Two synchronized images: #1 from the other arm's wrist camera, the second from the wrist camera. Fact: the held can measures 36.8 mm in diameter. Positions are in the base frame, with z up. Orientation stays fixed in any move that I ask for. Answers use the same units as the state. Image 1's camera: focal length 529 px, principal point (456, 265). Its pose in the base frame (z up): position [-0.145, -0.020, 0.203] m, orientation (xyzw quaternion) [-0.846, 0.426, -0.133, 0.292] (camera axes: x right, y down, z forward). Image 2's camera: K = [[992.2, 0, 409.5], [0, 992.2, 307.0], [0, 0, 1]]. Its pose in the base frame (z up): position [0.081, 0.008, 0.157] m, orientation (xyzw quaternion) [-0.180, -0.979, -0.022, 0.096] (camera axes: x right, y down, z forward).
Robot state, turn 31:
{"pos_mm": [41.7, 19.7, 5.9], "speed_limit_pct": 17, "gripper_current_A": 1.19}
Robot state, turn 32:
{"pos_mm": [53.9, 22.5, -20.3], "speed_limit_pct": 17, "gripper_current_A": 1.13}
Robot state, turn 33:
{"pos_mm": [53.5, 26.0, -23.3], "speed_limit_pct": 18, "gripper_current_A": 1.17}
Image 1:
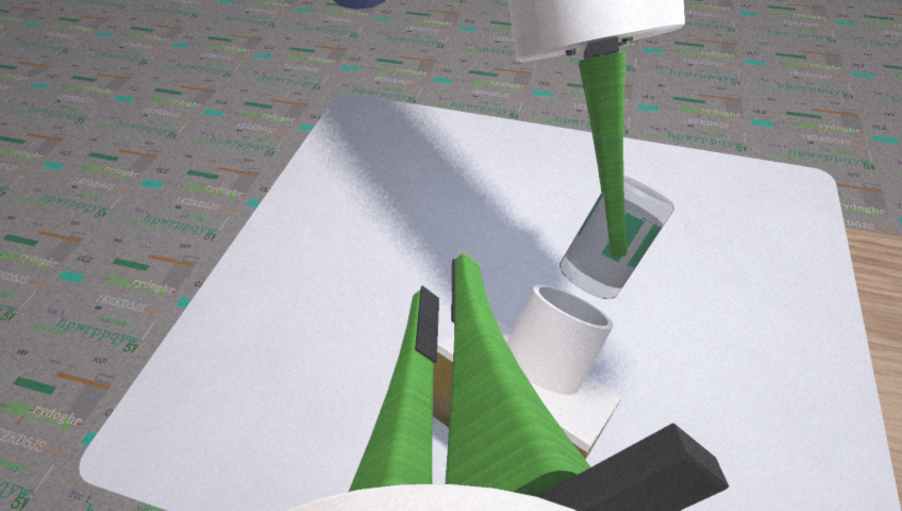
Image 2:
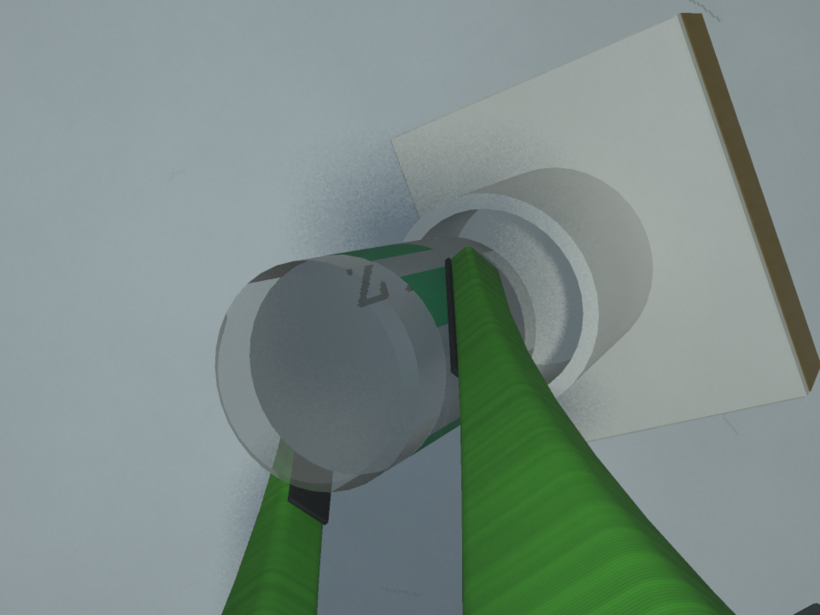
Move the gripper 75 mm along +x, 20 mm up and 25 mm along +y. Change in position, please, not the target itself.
[75.0, 25.0, 20.0]
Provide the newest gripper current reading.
1.17 A
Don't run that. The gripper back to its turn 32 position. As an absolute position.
[53.9, 22.5, -20.3]
